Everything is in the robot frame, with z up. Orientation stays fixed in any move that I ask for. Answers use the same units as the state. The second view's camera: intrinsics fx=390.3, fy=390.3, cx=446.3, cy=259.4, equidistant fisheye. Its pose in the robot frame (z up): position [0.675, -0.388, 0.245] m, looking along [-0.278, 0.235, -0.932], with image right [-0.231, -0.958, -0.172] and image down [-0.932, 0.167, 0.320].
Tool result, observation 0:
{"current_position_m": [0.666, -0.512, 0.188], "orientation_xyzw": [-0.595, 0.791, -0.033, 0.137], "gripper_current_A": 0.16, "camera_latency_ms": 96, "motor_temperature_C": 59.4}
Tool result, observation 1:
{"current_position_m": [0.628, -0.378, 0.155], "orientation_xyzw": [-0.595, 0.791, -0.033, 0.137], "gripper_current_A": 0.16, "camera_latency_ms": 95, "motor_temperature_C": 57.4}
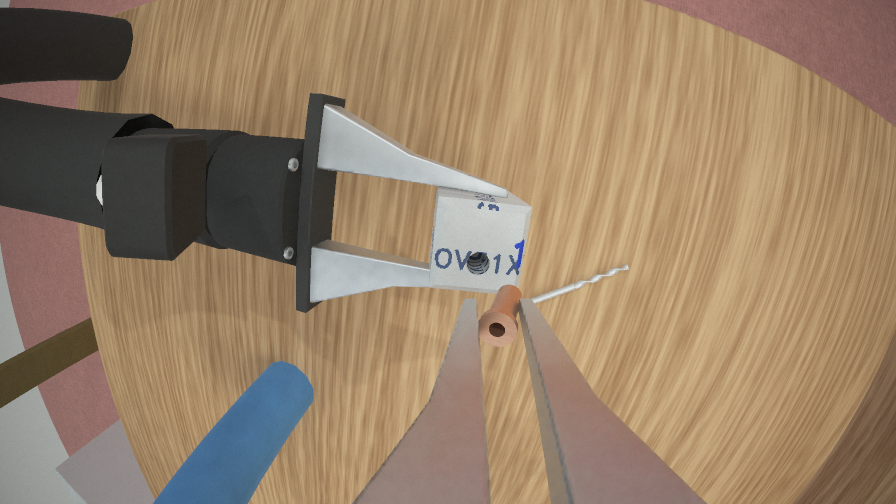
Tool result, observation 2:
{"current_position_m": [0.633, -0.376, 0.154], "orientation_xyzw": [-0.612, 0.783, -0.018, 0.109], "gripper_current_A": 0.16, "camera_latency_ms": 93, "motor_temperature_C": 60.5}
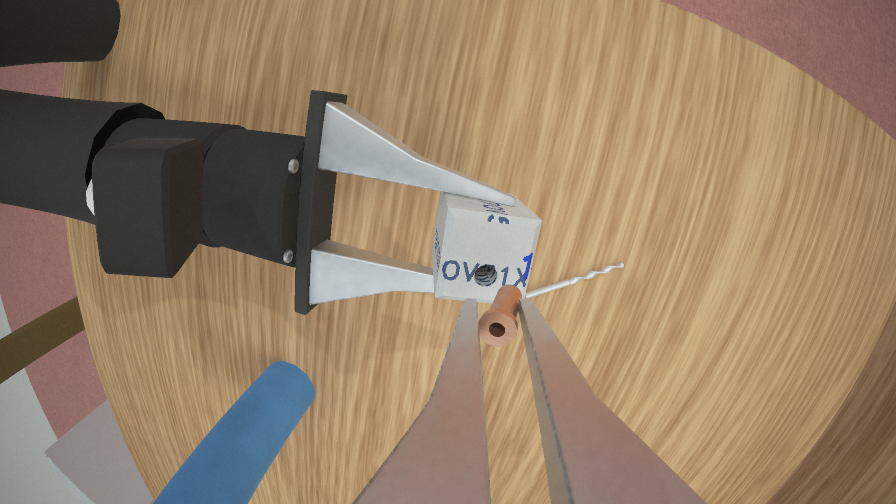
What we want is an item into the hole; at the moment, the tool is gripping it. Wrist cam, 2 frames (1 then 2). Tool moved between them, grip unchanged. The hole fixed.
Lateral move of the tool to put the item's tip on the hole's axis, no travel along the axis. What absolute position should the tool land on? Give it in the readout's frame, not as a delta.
[0.633, -0.372, 0.155]
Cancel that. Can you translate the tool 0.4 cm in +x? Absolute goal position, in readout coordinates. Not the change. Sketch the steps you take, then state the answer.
Now at [0.633, -0.376, 0.154]
Move by [0.004, 0.000, 0.000]
x: 0.633 + 0.004 = 0.637
y: -0.376 + 0.000 = -0.376
z: 0.154 + 0.000 = 0.154
Answer: [0.637, -0.376, 0.154]
